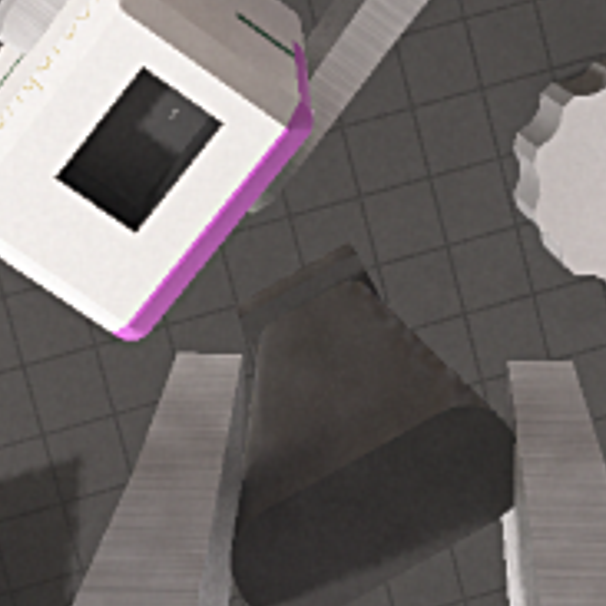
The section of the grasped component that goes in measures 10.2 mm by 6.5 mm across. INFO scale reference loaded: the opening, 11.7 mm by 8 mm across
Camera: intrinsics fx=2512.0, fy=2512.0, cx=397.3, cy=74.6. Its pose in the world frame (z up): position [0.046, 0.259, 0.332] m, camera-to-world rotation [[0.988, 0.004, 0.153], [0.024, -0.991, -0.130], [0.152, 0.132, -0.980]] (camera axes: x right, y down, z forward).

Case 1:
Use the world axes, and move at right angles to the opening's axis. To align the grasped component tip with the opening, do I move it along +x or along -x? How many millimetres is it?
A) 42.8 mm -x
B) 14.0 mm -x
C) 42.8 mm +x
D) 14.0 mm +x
B

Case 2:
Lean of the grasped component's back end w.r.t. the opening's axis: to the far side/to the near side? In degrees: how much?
Near side, 16°

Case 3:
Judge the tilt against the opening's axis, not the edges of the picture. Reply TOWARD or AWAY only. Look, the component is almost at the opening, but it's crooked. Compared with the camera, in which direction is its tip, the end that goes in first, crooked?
AWAY
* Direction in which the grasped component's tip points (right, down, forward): [-0.08, -0.04, 1.00]
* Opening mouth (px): (139, 150)
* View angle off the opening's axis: 20°

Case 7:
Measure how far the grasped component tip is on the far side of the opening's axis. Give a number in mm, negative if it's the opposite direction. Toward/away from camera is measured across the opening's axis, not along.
+12.9

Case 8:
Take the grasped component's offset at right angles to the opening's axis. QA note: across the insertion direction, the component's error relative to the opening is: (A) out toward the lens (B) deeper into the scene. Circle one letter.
B
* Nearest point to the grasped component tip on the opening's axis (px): (138, 160)

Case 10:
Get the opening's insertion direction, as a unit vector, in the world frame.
[0.07, 0.18, -0.98]

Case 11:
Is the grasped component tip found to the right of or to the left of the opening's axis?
Right

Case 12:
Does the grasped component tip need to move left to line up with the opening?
Yes

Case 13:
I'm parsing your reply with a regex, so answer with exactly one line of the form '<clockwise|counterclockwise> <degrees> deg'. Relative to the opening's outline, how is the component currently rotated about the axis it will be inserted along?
clockwise 24 deg

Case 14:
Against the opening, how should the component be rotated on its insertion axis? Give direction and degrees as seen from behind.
Anticlockwise 24°
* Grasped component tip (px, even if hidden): (312, 307)
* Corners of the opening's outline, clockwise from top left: (142, 65), (224, 123), (135, 234), (53, 178)
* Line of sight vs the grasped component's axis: 8°
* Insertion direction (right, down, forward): [-0.07, -0.31, 0.95]
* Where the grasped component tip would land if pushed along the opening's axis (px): (311, 296)

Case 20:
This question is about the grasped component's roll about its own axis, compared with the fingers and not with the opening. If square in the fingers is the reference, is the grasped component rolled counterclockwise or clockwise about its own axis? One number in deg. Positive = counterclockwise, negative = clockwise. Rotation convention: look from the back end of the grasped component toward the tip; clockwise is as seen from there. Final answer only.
+30
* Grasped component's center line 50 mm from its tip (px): (349, 422)

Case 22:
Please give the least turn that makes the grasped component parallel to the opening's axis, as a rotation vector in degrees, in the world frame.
[16, 0, 1]
